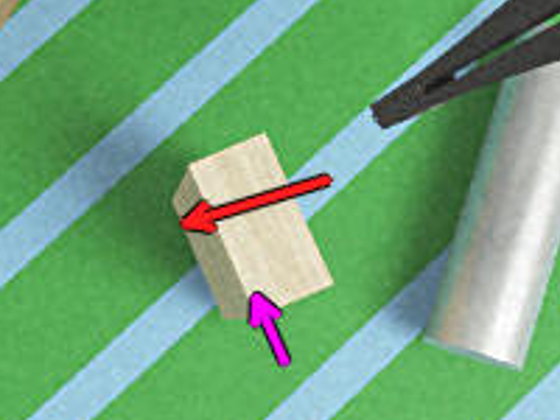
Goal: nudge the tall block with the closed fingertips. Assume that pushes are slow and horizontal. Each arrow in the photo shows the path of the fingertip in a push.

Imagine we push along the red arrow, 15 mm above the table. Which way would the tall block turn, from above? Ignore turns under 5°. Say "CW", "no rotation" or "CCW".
CCW
